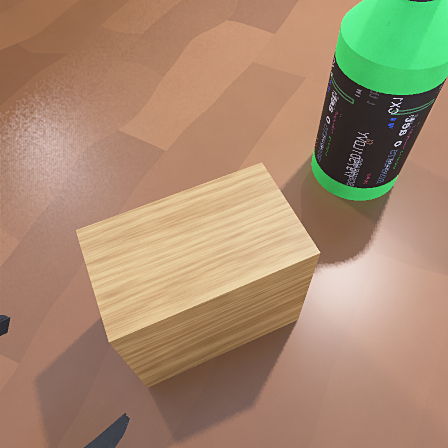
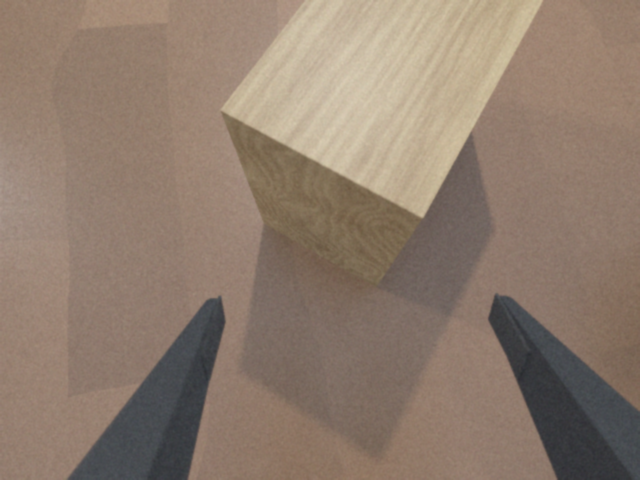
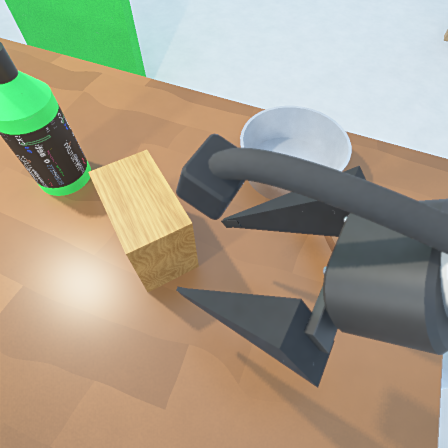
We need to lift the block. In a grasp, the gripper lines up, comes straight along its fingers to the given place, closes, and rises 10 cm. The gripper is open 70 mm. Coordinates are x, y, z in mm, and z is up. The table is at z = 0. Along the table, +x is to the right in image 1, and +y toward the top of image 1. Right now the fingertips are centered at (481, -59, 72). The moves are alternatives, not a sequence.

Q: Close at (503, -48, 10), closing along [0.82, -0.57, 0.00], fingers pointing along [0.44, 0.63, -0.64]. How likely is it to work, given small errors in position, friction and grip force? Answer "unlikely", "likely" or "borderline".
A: unlikely

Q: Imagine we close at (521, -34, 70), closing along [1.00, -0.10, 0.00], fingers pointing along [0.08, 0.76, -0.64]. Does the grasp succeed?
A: No.
